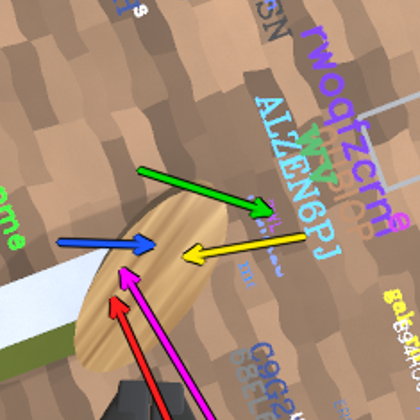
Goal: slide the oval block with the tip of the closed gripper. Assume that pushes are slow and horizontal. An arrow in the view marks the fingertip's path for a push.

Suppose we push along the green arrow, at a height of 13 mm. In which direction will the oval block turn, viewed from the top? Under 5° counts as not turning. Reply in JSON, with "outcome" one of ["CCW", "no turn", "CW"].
{"outcome": "CW"}

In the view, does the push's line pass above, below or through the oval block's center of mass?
Above it
